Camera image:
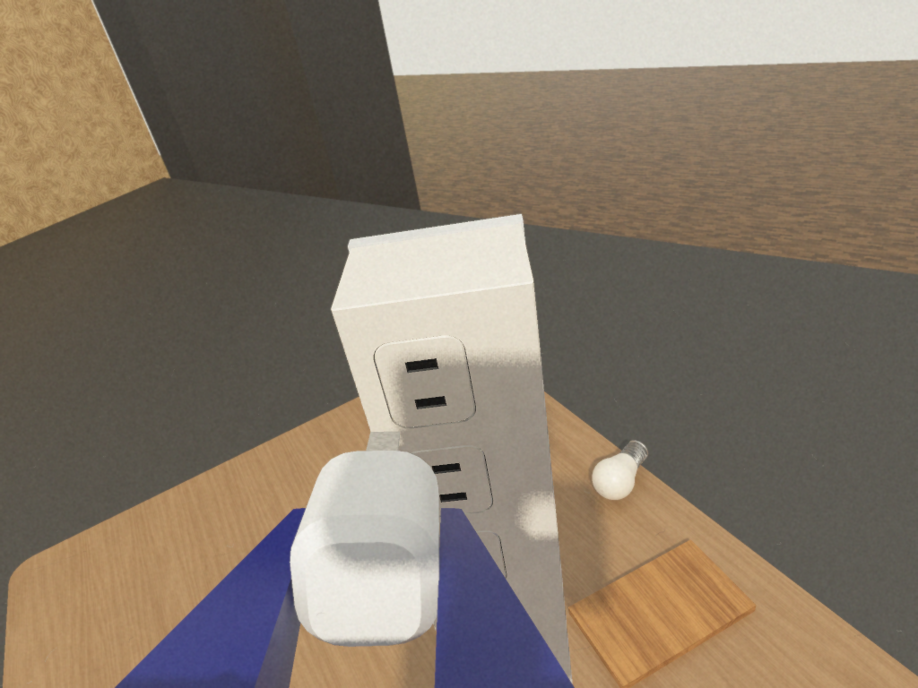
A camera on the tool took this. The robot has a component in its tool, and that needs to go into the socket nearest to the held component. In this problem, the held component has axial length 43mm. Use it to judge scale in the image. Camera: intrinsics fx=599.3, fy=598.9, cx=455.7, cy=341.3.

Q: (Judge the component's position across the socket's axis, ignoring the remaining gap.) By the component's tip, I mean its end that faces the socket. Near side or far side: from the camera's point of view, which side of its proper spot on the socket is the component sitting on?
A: Near side
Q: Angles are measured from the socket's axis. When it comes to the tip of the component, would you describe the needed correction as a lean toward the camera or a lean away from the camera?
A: Toward
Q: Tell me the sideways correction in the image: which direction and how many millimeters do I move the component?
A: Right, 7.8 mm
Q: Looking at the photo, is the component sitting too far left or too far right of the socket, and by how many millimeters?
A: Too far left, 7.8 mm
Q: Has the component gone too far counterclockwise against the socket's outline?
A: No
